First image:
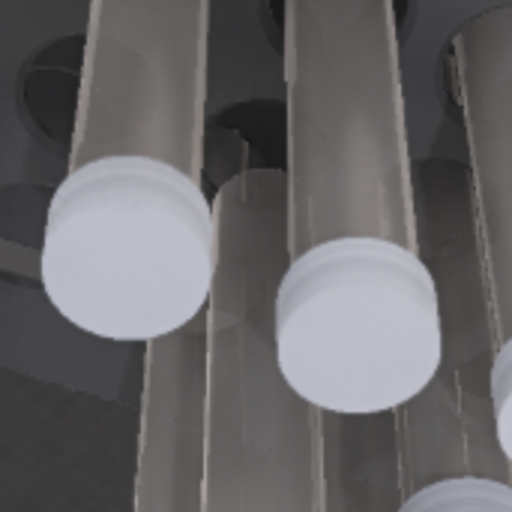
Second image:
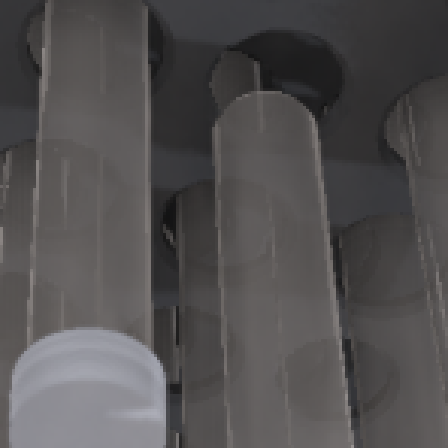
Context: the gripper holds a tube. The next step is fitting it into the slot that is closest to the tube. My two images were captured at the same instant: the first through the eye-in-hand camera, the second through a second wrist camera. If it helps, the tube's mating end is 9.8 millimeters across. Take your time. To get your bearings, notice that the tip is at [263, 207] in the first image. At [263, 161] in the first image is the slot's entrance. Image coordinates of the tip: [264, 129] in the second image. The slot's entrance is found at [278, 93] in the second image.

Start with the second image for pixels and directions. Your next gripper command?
Move the tube 1.6 mm to the right. Then push it straight in.
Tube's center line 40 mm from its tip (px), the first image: [263, 492]
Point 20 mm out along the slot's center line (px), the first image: [264, 284]
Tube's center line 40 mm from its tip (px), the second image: [289, 436]
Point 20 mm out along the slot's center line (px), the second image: [290, 227]
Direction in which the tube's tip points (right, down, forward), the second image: [-0.06, -0.71, 0.70]
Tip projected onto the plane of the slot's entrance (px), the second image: [261, 94]
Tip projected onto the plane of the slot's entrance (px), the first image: [263, 175]
